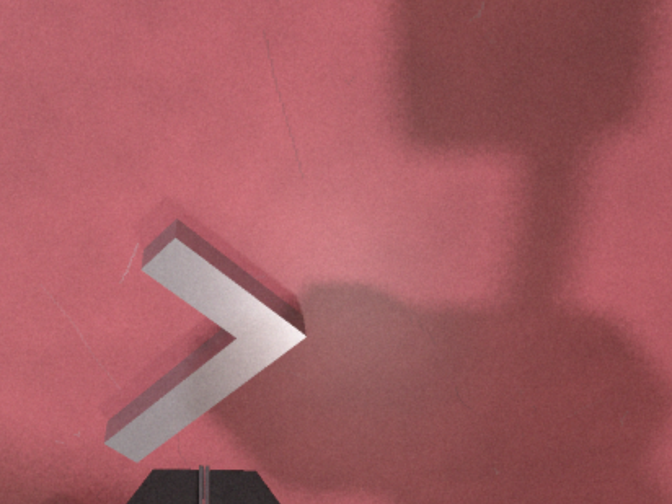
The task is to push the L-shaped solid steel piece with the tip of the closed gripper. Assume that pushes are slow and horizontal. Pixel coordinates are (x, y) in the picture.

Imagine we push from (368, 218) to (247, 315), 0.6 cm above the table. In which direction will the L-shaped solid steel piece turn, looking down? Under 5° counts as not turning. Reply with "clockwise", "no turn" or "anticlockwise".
no turn
